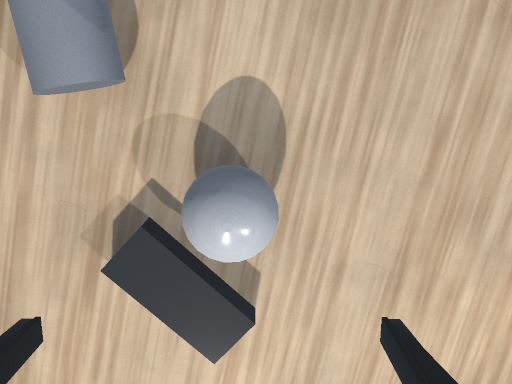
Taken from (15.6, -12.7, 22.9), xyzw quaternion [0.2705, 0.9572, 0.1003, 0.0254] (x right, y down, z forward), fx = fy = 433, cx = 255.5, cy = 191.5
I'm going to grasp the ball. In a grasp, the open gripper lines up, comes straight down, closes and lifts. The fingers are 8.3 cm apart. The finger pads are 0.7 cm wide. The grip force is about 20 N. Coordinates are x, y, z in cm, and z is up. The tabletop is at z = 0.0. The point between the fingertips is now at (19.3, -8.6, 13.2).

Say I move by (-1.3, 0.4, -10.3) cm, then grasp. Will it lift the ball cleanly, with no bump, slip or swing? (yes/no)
yes

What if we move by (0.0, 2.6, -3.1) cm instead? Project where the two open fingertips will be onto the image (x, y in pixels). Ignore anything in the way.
(135, 341) and (390, 341)

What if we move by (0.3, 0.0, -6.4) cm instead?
(115, 247) and (328, 248)

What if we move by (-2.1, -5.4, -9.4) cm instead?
(109, 94) and (302, 94)

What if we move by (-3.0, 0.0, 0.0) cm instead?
(142, 269) and (489, 269)

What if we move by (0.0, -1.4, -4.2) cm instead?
(77, 231) and (324, 232)

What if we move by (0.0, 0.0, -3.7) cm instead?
(96, 270) and (348, 270)
